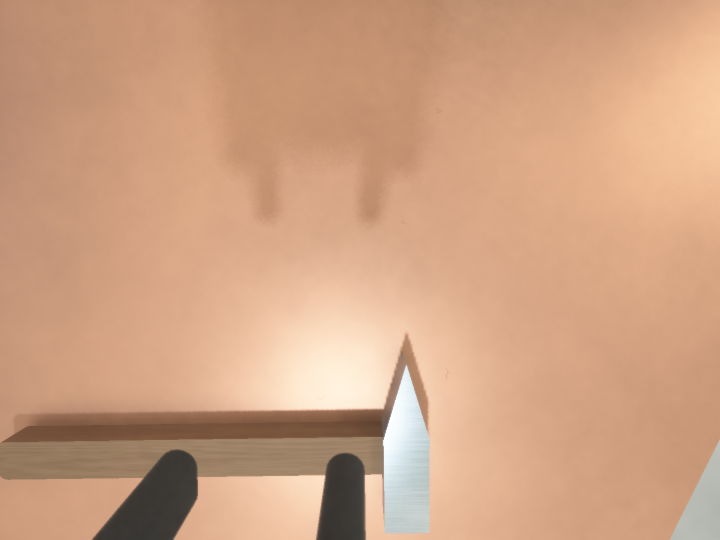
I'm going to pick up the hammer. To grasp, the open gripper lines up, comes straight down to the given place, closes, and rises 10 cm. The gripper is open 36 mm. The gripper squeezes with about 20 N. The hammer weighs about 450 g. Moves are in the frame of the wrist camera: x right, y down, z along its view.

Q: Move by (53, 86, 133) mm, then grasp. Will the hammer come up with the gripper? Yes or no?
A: Yes

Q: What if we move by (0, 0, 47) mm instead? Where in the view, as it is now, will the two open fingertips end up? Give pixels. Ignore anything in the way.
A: (244, 419) and (335, 421)

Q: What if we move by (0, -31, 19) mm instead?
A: (220, 356) and (330, 358)

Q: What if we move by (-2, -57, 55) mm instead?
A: (244, 274) and (331, 276)

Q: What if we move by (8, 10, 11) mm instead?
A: (239, 491) and (355, 494)

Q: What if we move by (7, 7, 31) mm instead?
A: (250, 455) and (351, 456)
